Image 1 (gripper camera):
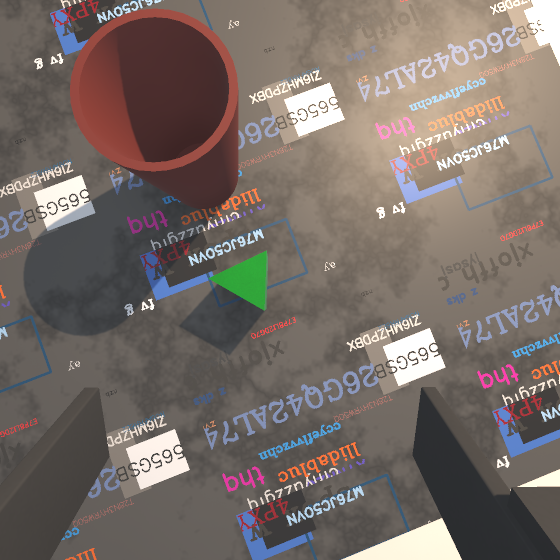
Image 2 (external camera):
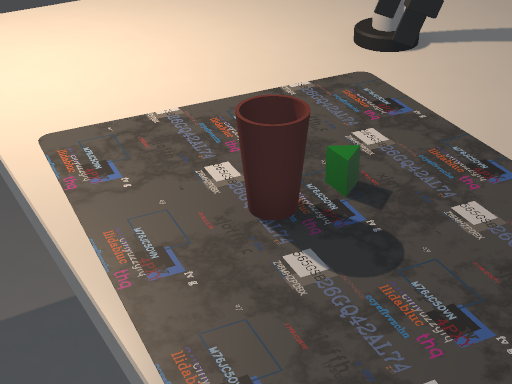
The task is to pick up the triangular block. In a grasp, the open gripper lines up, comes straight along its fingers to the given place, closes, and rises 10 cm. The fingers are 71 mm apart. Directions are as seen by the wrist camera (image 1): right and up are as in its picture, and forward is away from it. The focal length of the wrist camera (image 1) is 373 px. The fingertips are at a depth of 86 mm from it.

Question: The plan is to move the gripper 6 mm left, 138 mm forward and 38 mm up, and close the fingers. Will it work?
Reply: Yes

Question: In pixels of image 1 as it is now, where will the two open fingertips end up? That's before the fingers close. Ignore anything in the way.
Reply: [204, 270] and [322, 270]

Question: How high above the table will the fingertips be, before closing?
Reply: 14 mm
